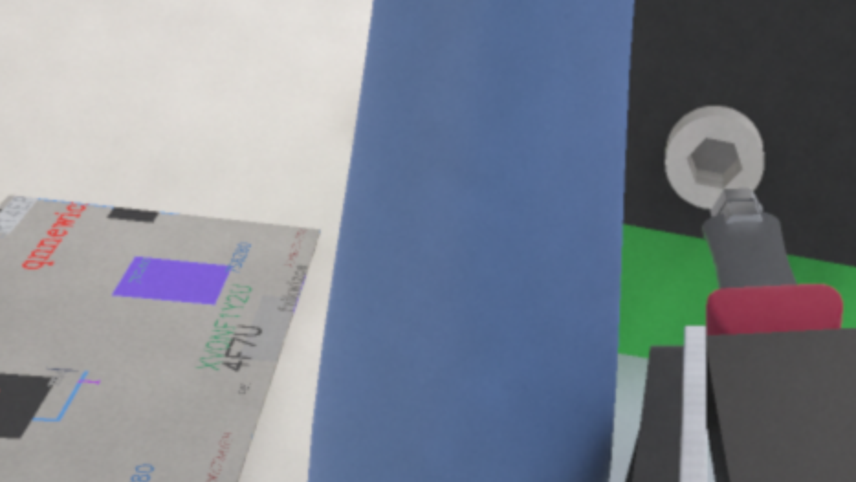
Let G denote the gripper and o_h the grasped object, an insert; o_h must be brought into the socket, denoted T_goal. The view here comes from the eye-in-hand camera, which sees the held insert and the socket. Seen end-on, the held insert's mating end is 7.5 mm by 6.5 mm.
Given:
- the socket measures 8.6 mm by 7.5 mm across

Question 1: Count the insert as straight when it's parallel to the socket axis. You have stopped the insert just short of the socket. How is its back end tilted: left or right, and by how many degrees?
Right, 6°
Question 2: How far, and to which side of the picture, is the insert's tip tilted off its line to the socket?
6° to the left
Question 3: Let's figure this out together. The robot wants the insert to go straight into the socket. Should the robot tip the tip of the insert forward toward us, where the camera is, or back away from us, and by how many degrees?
Back away from us, 2 degrees.
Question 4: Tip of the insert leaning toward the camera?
Yes
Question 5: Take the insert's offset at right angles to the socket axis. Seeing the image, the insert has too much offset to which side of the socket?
The right
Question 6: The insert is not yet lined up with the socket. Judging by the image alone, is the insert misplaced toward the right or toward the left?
Toward the right
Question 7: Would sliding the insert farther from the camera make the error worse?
Yes
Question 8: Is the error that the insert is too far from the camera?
Yes
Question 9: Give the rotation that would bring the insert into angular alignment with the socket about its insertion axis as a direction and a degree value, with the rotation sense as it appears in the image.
clockwise 12 deg
